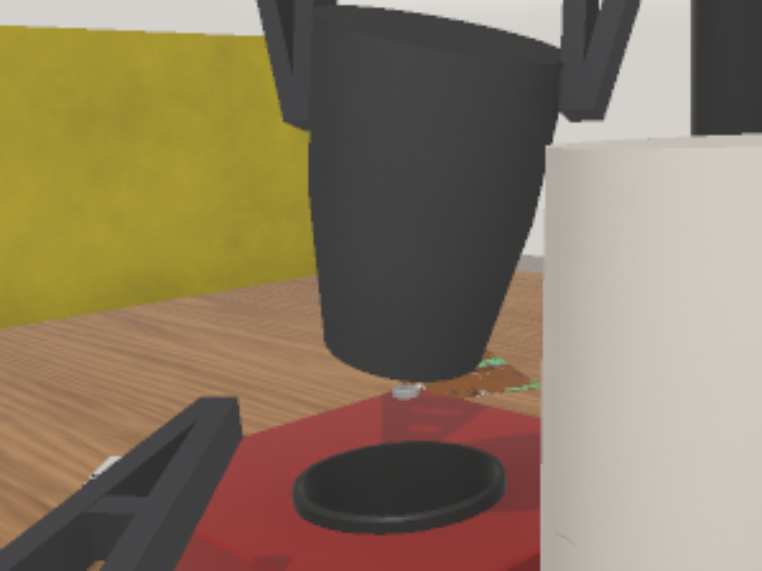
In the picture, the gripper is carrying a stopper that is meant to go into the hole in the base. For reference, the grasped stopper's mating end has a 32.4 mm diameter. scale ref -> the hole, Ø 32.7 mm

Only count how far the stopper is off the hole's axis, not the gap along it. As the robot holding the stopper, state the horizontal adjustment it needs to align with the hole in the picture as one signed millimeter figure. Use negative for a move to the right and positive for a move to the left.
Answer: +2.3 mm
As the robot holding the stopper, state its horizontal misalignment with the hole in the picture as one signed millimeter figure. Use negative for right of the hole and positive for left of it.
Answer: -2.3 mm
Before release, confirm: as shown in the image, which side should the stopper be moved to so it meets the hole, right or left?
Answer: Left
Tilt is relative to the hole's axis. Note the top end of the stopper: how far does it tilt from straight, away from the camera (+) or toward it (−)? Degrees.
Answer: -13°
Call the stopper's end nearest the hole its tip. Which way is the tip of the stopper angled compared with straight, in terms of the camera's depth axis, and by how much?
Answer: Away from the camera, 13°
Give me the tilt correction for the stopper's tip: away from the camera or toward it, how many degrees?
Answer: Toward the camera, 13°
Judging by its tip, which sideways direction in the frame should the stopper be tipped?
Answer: Right
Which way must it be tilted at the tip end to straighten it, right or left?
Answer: right
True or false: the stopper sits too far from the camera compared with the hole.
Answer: False
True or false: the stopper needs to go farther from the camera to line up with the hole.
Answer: True
